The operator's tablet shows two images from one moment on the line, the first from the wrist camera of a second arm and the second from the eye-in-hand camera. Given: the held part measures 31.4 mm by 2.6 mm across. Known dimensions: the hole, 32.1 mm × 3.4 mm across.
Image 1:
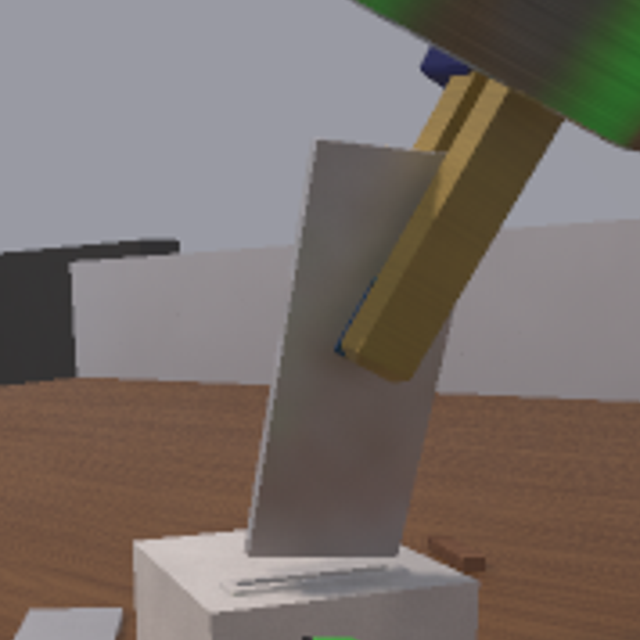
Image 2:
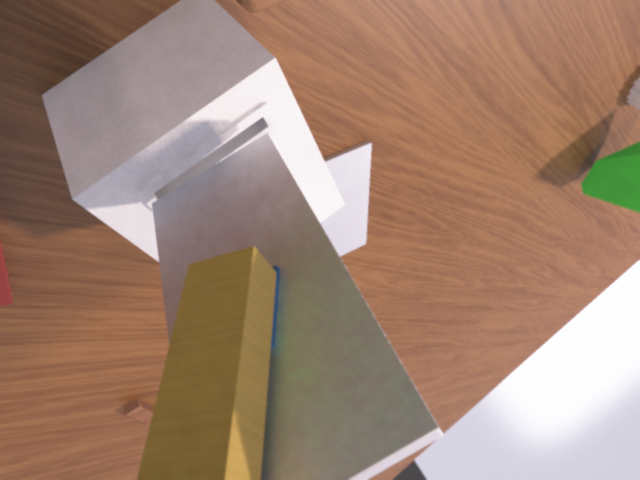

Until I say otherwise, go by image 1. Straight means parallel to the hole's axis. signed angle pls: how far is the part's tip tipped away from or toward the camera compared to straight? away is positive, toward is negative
+7°
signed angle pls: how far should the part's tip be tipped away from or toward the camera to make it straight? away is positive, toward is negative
-7°
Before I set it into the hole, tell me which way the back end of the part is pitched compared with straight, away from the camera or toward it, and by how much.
Toward the camera by 7°
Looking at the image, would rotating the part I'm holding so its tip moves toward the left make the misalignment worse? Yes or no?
Yes
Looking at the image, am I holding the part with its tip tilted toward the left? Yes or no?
Yes
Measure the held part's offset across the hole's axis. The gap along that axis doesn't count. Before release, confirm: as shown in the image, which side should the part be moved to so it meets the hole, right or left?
Left
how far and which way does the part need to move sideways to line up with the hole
1 mm left
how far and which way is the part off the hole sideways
1 mm right
